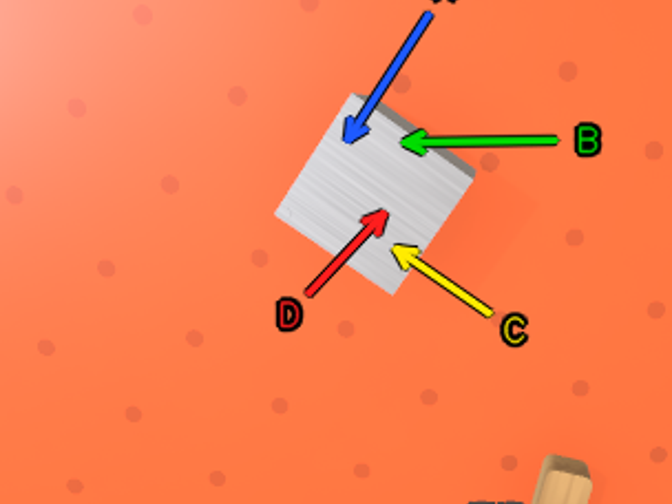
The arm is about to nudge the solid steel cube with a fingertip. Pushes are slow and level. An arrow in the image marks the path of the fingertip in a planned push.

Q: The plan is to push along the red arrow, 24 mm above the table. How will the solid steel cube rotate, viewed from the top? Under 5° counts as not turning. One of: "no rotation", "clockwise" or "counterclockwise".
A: counterclockwise
